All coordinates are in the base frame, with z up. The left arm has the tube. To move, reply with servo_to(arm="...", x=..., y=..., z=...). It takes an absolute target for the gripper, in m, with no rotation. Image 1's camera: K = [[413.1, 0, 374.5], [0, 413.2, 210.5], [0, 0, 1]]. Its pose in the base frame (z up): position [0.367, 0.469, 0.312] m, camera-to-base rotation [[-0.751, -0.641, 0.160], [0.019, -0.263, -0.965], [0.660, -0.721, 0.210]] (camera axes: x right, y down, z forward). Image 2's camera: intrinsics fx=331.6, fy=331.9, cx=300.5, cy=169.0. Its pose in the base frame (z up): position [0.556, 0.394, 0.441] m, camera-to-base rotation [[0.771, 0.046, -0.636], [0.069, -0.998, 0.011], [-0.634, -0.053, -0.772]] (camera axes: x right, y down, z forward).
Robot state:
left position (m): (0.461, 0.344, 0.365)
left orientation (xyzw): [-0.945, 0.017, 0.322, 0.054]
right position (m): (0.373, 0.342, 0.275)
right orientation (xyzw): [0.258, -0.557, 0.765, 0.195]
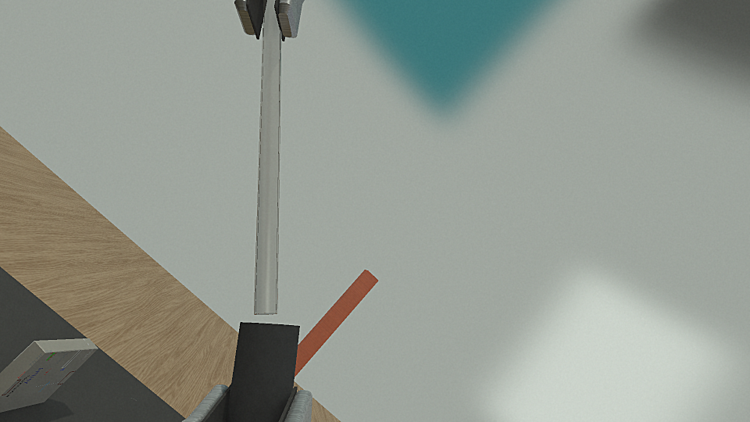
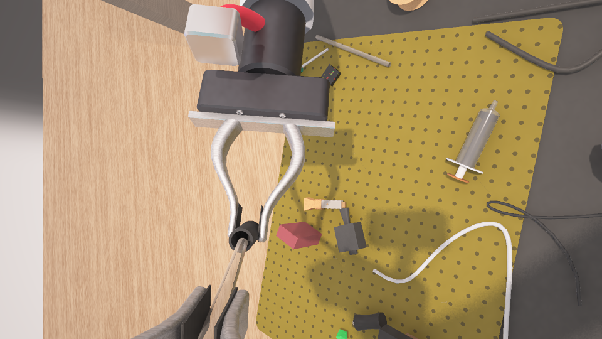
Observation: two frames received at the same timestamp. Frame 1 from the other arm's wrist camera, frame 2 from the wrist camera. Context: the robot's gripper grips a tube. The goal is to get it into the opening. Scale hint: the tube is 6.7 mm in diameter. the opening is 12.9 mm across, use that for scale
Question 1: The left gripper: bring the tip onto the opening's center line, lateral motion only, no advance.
servo_to(arm="left", x=0.460, y=0.345, z=0.366)

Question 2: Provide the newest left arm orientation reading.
[-0.945, 0.017, 0.322, 0.054]
